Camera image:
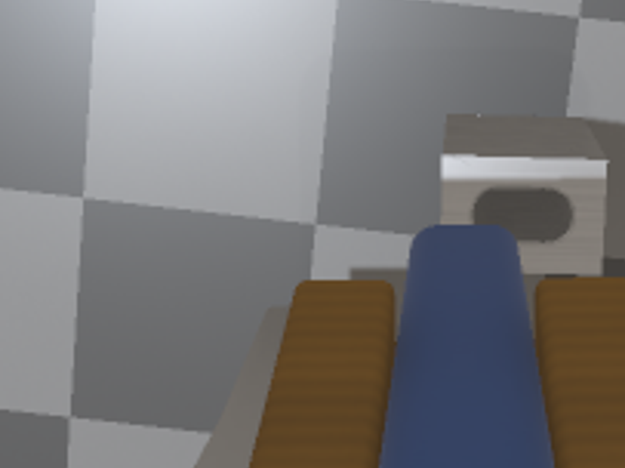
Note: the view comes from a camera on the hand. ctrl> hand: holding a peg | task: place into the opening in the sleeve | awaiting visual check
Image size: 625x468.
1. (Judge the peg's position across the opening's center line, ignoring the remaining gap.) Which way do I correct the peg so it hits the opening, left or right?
right
